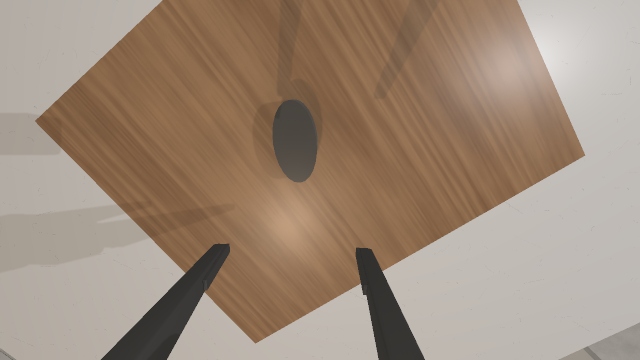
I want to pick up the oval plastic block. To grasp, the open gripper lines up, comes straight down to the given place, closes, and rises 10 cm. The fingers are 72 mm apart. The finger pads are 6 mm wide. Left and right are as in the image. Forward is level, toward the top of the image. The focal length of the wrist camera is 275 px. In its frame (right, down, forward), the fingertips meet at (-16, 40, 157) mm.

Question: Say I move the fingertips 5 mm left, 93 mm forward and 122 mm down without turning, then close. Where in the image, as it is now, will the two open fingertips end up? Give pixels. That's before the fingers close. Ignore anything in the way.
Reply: (259, 83) and (339, 86)

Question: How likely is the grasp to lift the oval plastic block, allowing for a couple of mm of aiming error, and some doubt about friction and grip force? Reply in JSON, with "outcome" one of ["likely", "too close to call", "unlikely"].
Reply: {"outcome": "unlikely"}
